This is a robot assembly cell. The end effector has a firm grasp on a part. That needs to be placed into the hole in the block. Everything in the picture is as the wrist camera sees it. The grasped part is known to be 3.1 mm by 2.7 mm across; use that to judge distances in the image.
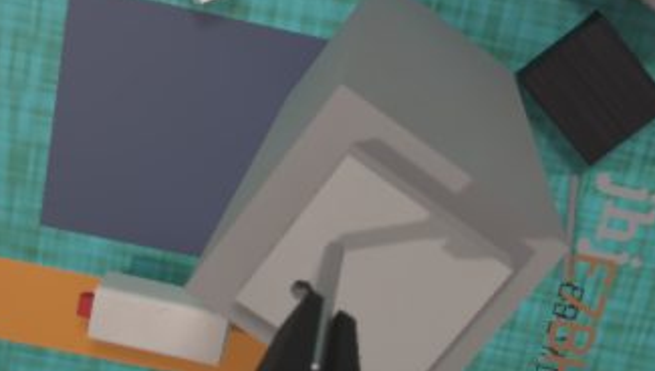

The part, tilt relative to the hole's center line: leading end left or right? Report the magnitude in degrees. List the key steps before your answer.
Leading end at (334, 248)
10 mm back along its center line: (328, 279)
If it were straight, that would be at (327, 278)
The difference has a component of 0.9 px right
At about 6.92 px/mm, that's 0.9 / 6.92 = 0.1 mm
Its rear end leans asin(0.1 / 10) = 1° that way, so its leading end points left
Final answer: left, 1°
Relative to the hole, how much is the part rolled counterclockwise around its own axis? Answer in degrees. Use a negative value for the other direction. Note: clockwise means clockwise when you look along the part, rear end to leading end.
-10
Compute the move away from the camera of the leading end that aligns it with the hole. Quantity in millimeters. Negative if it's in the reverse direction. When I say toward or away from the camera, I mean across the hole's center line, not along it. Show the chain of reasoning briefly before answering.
Leading end at (334, 248), hole at (301, 290)
Gap along the axis ≈ 1.7 mm
Pushed straight in, it lands at (335, 243)
Its miss has a component of 53.1 px closer to the camera
Scale that way ≈ 5.75 px/mm
Offset = 53.1 / 5.75 = 9.2 mm
Final answer: 9.2
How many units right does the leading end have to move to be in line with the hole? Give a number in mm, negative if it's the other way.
-3.4
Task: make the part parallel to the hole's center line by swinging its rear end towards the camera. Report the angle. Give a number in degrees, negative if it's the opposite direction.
0
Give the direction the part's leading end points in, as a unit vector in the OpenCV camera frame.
[-0.02, -0.27, 0.96]
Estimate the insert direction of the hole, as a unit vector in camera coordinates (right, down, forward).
[-0.01, -0.27, 0.96]
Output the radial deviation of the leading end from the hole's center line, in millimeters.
9.8 mm
